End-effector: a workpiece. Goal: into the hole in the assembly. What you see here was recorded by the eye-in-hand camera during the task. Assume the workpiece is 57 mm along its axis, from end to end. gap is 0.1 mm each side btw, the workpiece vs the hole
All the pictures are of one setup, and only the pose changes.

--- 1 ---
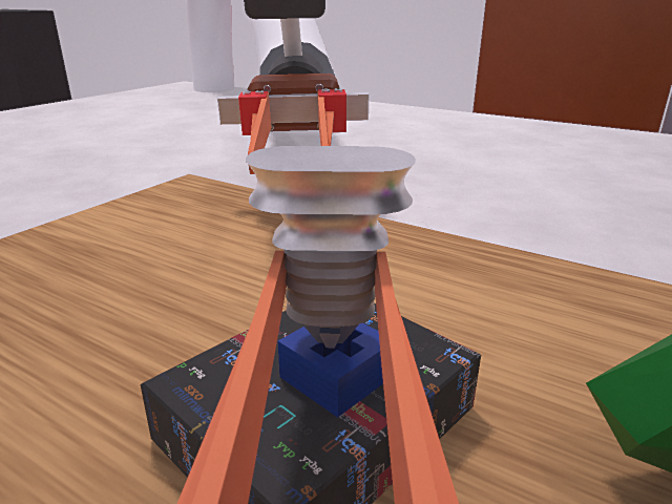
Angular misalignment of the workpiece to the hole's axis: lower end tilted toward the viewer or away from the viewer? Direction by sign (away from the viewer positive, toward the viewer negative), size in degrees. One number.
0
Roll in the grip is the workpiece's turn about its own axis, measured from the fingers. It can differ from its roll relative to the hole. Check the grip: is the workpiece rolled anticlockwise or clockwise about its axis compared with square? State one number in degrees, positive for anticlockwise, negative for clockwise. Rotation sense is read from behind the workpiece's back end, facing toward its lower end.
0
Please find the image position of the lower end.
[330, 340]
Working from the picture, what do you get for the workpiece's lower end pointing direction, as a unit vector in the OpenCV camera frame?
[0.00, 0.90, 0.44]

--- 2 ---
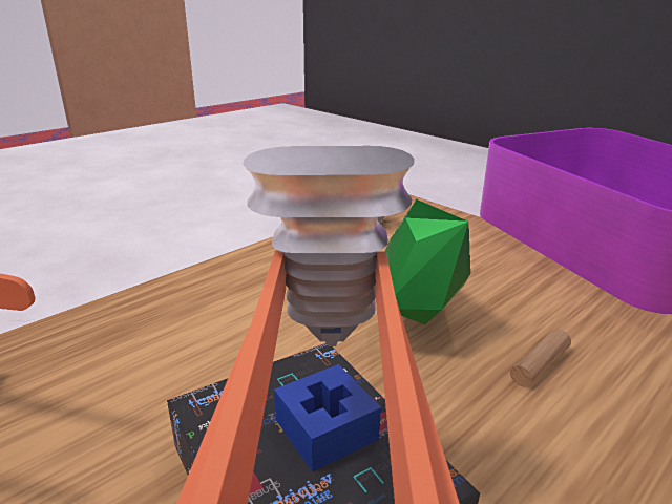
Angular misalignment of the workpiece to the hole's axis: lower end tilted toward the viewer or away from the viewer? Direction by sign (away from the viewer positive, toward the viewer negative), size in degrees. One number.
2
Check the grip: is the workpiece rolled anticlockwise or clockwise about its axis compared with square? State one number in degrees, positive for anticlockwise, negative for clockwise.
0
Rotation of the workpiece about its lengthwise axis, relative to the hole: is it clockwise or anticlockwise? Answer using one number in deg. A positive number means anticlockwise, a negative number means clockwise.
-33
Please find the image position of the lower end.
[332, 339]
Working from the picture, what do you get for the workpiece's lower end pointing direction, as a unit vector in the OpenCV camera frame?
[0.01, 0.88, 0.47]

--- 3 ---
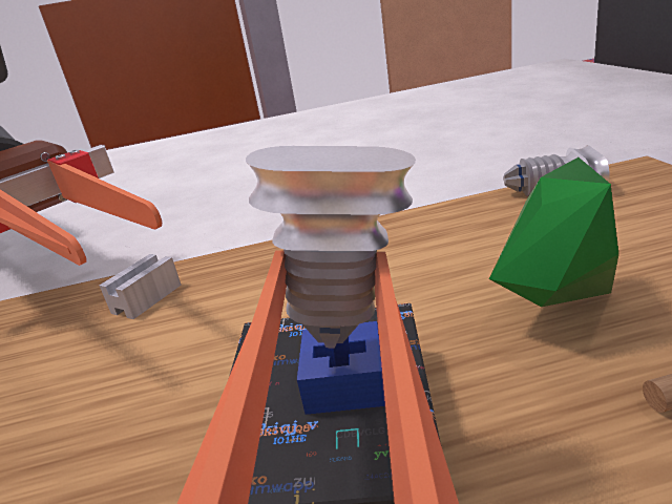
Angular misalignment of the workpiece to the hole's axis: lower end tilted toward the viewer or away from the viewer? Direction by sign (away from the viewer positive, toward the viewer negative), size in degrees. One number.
0
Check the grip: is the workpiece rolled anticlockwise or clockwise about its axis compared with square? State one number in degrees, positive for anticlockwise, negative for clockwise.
0
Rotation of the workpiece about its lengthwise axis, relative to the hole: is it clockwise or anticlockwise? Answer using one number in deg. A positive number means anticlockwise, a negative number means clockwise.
0
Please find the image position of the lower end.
[330, 340]
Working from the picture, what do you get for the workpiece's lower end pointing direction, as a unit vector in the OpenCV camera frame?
[0.00, 0.90, 0.44]

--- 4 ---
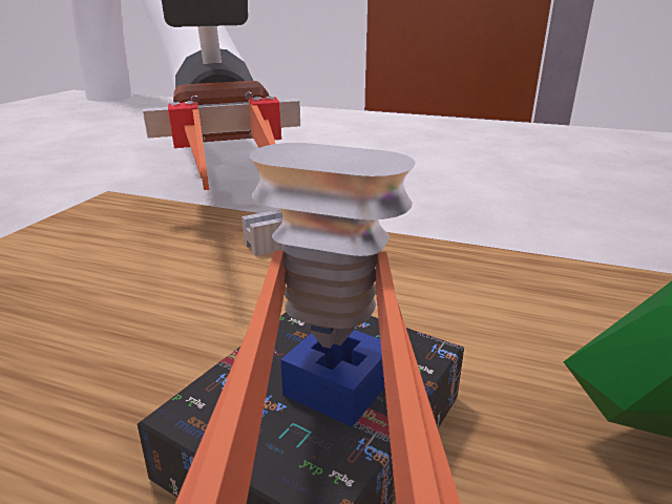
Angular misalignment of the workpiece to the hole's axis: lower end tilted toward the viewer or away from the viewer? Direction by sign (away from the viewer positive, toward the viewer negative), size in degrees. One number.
0
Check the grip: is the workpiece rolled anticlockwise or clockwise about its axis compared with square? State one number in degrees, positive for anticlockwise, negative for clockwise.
-19
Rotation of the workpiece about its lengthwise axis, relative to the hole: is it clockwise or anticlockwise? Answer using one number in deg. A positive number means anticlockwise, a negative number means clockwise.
12
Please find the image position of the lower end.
[330, 340]
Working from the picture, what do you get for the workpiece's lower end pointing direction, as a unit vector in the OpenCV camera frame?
[0.00, 0.90, 0.44]

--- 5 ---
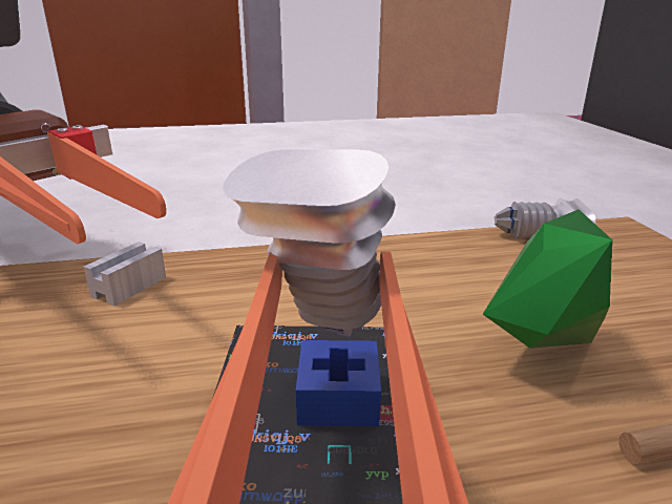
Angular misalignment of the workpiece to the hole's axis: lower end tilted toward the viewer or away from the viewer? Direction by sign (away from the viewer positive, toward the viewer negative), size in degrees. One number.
15
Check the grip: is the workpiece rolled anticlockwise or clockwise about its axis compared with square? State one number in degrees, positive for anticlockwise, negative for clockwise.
-22
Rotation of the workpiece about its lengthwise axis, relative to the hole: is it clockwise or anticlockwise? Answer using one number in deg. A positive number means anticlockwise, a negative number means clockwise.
-23
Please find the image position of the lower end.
[350, 327]
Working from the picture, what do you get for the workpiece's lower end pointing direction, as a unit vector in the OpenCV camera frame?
[0.22, 0.75, 0.63]

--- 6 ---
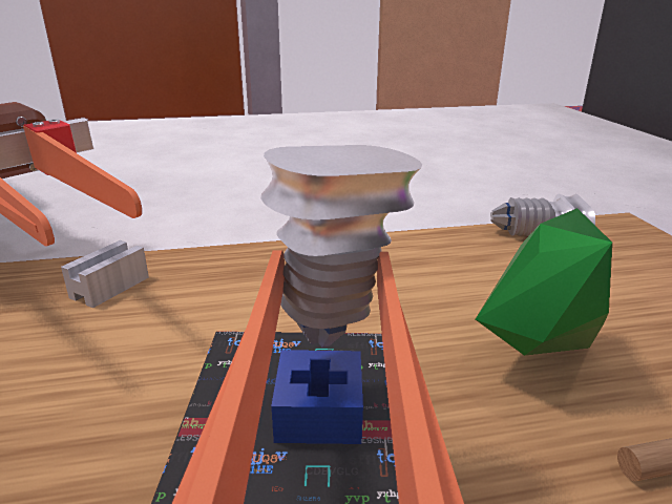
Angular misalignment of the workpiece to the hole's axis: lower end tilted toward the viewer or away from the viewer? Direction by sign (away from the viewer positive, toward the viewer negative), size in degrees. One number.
0
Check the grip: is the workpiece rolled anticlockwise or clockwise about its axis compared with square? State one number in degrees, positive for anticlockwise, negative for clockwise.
32
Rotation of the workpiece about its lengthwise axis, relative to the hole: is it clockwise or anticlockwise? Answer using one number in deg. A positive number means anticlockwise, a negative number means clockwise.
32
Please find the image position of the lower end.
[320, 340]
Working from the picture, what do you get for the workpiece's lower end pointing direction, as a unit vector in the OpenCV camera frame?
[-0.13, 0.89, 0.44]

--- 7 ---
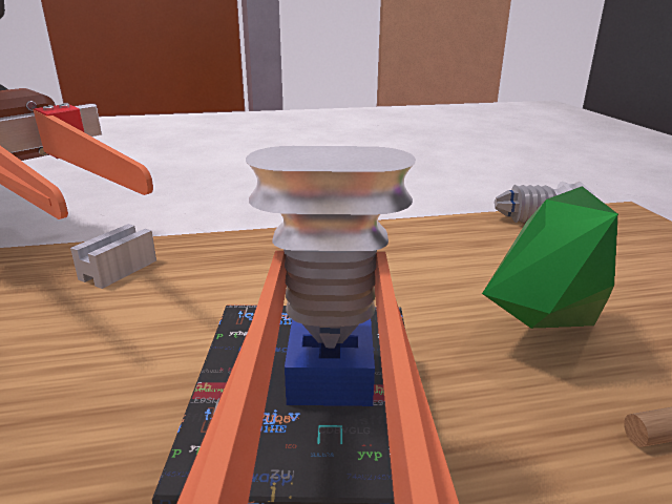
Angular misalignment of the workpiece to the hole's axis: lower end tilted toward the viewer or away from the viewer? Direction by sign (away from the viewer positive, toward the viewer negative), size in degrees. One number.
0
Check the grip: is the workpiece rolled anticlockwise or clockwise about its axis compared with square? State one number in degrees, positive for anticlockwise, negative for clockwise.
0
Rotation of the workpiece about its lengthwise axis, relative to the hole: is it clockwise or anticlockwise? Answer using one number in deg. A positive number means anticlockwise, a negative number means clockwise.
0
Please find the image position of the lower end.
[330, 340]
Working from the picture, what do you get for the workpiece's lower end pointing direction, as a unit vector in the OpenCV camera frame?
[0.00, 0.90, 0.44]

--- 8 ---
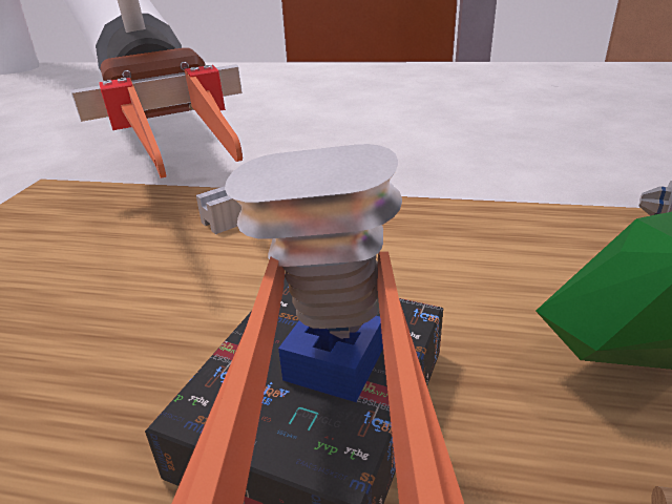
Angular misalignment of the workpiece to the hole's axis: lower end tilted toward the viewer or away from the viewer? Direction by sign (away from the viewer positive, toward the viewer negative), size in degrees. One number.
6
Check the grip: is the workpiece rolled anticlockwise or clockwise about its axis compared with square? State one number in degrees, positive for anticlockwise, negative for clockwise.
-4
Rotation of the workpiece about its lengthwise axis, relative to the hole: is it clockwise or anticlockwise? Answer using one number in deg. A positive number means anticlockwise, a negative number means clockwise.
17
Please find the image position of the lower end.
[345, 329]
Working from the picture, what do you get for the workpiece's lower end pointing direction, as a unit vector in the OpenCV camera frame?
[0.17, 0.78, 0.61]
